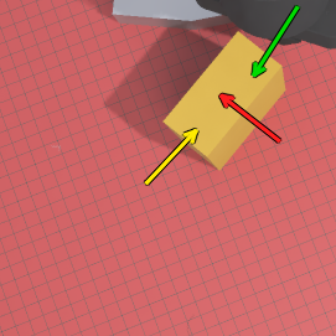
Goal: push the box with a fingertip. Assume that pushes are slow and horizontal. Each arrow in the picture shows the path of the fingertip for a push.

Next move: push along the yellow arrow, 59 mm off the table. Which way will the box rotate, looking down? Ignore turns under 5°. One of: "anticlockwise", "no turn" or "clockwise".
no turn
